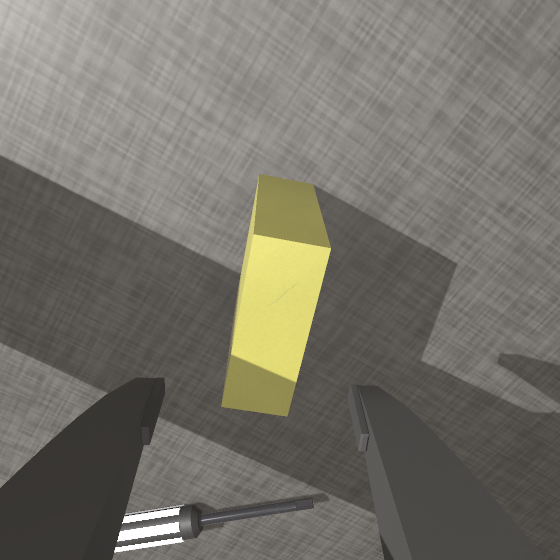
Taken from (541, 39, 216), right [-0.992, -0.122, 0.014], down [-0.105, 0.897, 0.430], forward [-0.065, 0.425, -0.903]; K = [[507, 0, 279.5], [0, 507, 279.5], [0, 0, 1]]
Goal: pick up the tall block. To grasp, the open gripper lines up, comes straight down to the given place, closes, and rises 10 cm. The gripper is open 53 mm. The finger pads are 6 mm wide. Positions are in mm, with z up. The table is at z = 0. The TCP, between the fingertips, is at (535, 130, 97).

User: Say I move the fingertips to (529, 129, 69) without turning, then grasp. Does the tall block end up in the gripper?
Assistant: Yes.

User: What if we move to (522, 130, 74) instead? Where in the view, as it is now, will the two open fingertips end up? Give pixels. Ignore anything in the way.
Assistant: (219, 345) and (378, 351)

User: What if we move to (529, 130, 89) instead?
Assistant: (191, 369) and (364, 375)

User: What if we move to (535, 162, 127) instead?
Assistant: (140, 553) and (341, 557)

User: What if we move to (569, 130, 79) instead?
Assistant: (68, 340) and (237, 346)

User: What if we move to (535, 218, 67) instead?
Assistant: (173, 512) and (300, 515)

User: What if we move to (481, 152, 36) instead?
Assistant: (321, 350) and (445, 354)

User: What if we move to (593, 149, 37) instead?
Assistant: (48, 318) and (180, 323)
